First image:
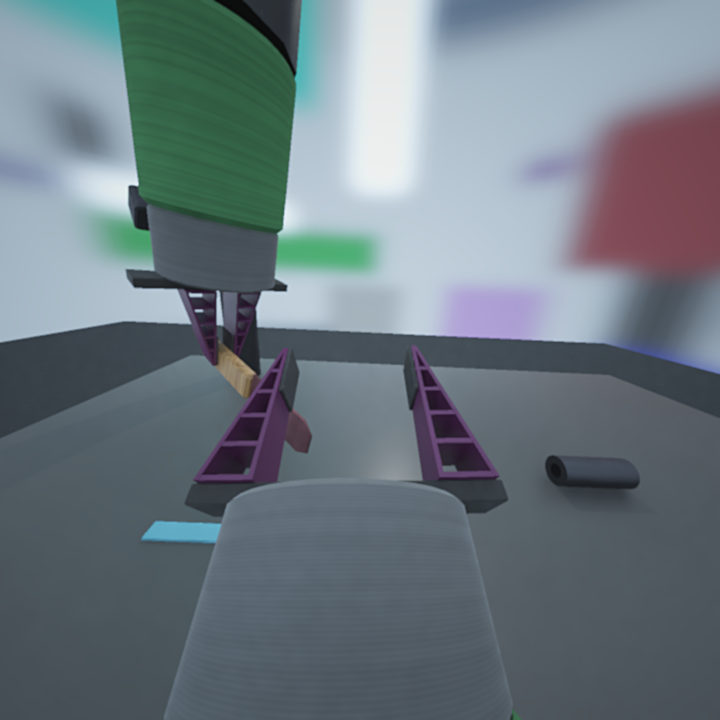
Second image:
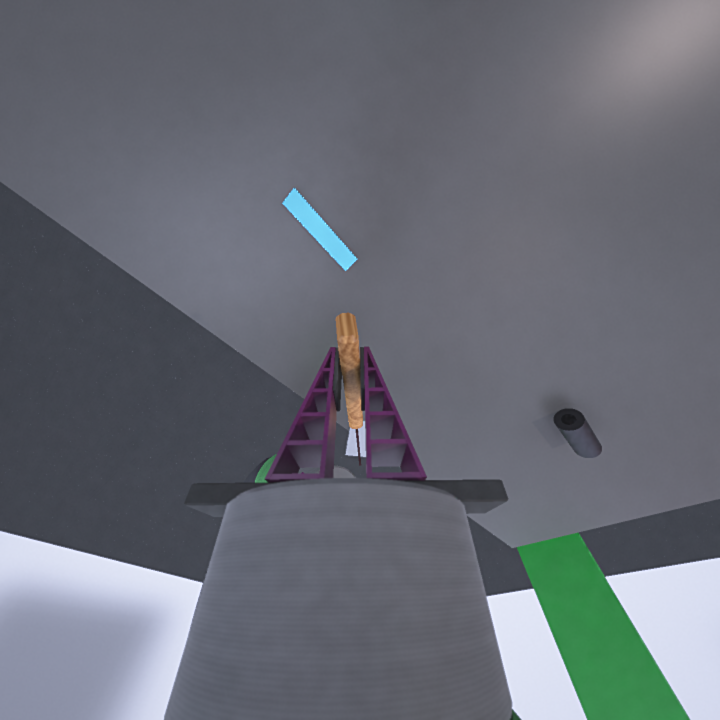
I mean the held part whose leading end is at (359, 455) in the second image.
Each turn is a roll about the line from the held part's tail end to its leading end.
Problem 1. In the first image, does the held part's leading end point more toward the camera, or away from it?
toward
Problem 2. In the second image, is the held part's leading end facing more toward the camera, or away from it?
away
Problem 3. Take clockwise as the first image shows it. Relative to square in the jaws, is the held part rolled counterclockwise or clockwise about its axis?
clockwise
